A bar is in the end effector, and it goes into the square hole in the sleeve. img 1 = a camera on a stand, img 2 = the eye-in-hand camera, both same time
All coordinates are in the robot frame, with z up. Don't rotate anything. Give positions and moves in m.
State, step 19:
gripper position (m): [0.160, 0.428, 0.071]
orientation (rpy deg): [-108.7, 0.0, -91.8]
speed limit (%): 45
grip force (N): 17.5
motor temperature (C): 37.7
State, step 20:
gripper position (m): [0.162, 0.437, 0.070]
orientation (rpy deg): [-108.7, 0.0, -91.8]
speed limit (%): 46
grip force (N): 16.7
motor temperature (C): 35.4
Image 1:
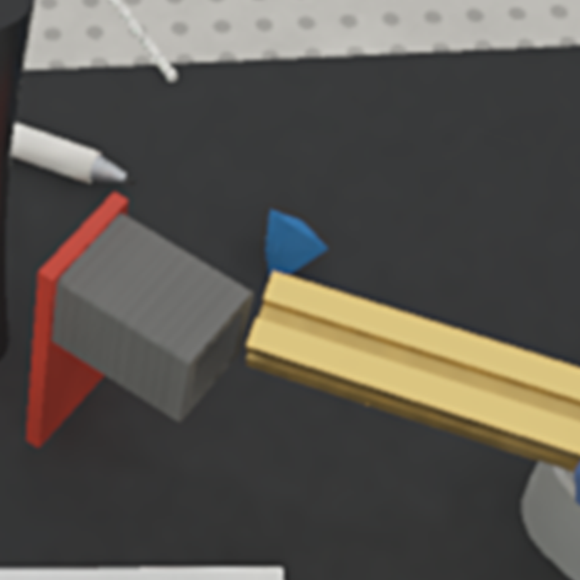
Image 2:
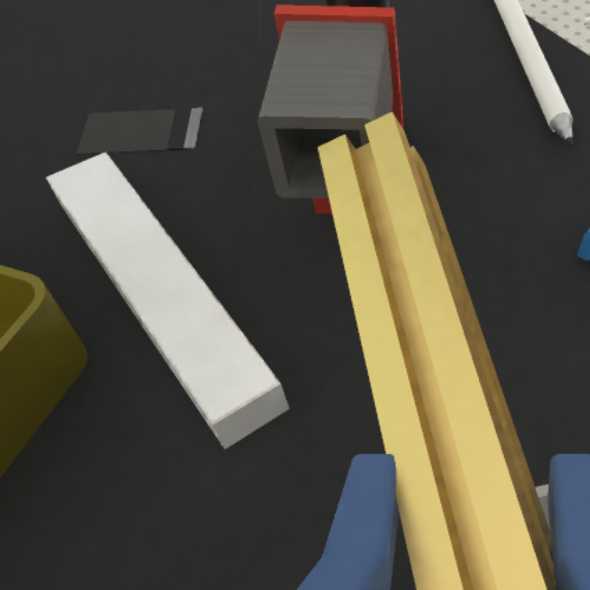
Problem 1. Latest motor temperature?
35.4 C

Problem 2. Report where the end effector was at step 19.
[0.160, 0.428, 0.071]
